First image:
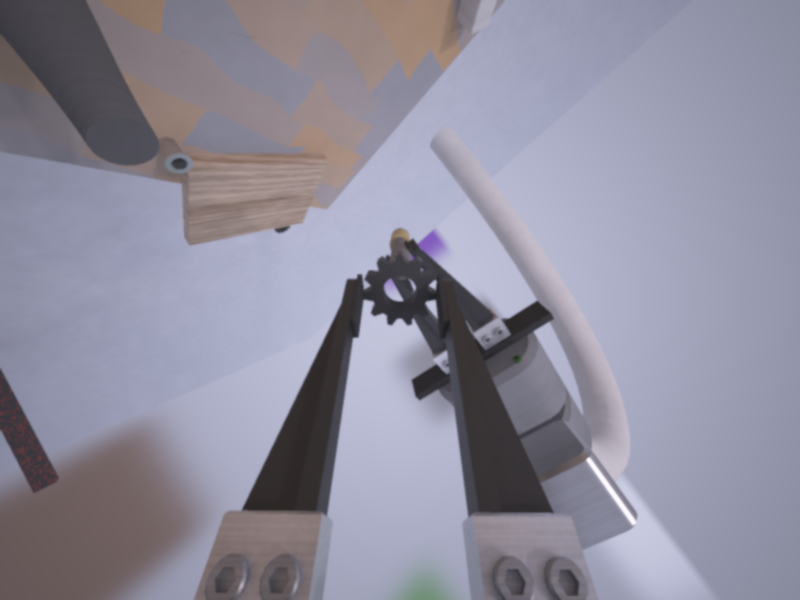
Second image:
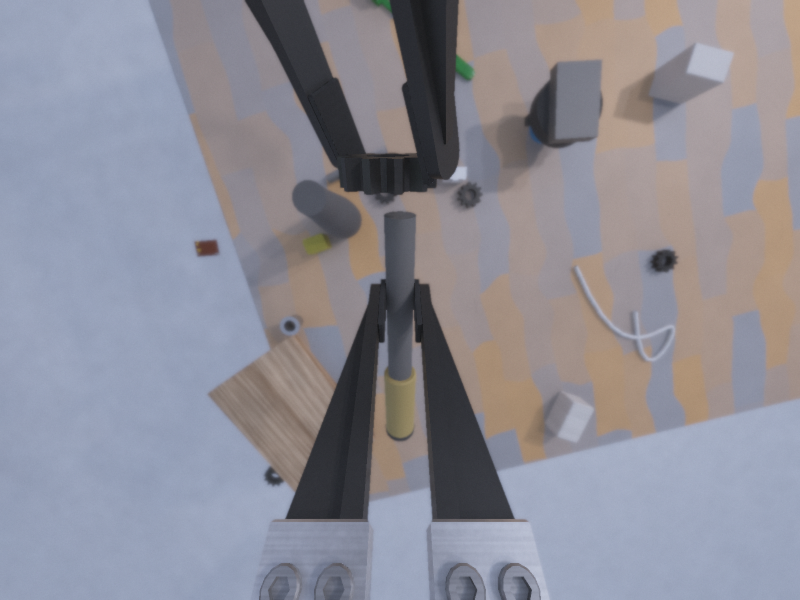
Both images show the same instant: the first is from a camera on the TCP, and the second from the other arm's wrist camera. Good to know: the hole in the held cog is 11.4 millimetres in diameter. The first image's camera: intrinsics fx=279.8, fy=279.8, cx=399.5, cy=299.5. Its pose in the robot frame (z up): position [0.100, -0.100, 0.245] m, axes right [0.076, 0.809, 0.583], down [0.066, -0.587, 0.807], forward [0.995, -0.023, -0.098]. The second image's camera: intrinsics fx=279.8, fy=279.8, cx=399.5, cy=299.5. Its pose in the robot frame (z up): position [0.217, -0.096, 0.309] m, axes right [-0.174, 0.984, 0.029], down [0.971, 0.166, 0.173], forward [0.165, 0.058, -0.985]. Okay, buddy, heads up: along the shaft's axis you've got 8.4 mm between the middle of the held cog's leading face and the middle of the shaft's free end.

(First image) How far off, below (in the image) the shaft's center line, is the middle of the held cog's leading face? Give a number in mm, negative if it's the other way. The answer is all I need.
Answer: 4.8
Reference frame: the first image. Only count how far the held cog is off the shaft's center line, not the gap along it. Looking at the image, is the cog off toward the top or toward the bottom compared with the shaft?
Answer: It's off toward the bottom of the image.
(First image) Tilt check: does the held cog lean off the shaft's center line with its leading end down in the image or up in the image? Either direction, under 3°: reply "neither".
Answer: neither
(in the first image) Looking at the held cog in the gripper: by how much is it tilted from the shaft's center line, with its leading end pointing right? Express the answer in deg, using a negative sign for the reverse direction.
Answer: 1
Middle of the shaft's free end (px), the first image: (400, 268)
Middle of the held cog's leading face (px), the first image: (399, 286)
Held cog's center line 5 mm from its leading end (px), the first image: (399, 290)
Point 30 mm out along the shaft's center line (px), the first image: (400, 291)
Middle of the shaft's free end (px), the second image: (399, 215)
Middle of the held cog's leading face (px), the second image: (388, 186)
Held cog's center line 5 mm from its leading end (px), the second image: (388, 165)
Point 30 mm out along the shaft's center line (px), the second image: (399, 87)
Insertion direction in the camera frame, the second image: [0.00, 0.86, 0.51]
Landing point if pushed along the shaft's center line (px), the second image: (389, 218)
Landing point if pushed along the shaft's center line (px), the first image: (399, 280)
